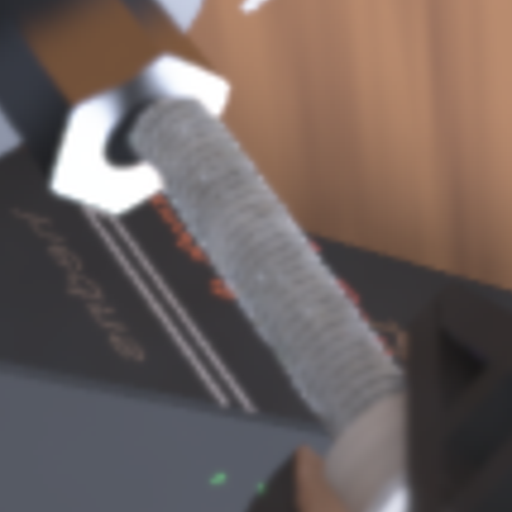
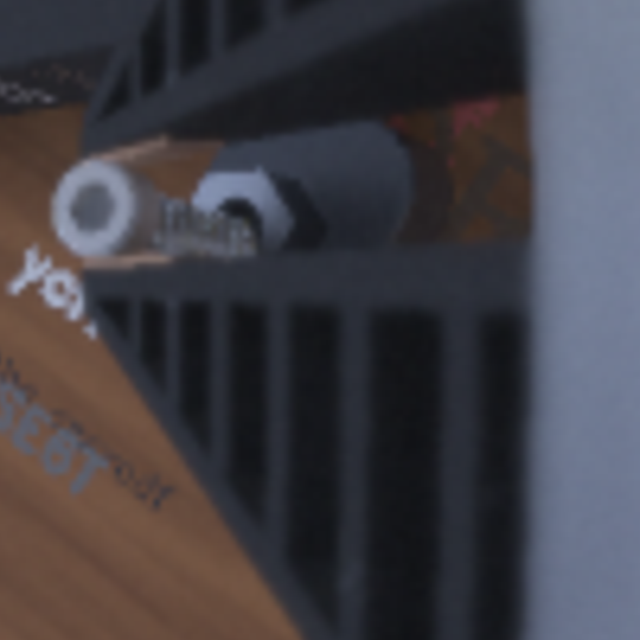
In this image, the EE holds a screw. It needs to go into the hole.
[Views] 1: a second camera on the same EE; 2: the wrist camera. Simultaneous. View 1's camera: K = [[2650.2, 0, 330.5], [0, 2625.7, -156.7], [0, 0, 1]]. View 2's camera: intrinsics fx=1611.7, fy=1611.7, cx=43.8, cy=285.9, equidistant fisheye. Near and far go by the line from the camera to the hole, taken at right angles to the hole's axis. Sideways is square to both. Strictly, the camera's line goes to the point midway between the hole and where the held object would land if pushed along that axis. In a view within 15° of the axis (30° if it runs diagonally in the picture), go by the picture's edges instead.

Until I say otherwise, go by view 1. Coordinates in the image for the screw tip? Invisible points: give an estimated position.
(168, 121)
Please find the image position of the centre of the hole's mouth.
(141, 136)
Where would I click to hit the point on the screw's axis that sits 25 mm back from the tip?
(359, 395)
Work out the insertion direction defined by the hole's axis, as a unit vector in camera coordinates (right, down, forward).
[-0.52, -0.57, 0.64]
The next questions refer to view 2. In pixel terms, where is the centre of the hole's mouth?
(236, 225)
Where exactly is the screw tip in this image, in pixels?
(231, 243)
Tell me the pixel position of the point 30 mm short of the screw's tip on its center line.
(110, 212)
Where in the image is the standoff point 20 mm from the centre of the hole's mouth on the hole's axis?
(170, 214)
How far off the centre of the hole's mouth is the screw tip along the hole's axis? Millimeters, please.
0.6 mm
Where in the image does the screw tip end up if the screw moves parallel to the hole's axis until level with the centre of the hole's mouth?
(233, 243)
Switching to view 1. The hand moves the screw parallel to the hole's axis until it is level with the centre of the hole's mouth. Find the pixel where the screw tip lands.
(164, 115)
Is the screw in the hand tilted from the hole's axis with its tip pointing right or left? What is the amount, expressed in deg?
Right, 2°
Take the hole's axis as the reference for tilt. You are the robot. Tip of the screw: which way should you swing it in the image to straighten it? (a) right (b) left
b
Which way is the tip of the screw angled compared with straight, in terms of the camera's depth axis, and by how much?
Toward the camera, 4°
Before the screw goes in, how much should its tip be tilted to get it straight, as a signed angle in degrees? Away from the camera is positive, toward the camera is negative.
+4°
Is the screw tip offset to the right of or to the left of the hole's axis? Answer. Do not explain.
Right
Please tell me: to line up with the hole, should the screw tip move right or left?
Left
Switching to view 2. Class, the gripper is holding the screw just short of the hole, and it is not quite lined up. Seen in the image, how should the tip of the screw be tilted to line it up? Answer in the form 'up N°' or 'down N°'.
up 3°
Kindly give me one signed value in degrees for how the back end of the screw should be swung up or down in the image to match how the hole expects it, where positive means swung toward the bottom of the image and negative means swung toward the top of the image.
+3°
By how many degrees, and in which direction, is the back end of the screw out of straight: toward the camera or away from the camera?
4°, away from the camera
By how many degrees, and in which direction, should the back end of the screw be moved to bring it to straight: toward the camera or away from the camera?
4°, toward the camera
